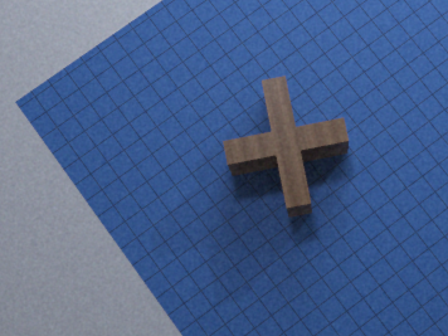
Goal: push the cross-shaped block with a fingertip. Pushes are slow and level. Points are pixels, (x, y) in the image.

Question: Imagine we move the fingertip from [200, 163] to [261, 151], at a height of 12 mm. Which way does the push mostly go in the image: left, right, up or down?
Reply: right

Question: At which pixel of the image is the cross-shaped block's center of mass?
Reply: [287, 147]

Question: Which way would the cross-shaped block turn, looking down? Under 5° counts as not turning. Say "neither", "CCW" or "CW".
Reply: neither
